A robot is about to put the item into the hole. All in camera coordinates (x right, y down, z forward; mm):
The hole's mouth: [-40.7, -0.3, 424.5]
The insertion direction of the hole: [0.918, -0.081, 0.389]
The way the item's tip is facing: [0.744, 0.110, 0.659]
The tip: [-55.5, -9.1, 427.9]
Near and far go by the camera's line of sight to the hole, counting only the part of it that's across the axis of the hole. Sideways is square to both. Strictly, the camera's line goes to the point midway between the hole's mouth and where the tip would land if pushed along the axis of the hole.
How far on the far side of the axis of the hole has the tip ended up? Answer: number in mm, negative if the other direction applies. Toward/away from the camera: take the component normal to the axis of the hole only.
8.7

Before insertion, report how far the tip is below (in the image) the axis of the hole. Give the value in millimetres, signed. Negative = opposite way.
-9.8

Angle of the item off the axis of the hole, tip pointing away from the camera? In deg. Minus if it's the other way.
19

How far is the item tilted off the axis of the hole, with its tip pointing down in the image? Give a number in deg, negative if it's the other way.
10
